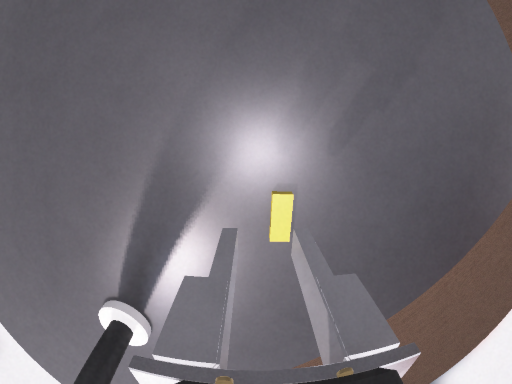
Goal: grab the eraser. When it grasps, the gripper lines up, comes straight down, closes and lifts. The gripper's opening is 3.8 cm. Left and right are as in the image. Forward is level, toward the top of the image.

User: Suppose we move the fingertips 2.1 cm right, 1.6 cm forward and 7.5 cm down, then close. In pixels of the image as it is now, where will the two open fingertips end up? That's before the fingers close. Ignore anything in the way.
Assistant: (263, 191) and (300, 191)

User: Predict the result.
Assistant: It's held firmly, and lifts cleanly.

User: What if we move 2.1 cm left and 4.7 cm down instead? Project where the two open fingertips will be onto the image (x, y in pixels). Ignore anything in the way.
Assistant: (217, 217) and (259, 217)

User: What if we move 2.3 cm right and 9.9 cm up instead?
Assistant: (290, 369) and (387, 351)
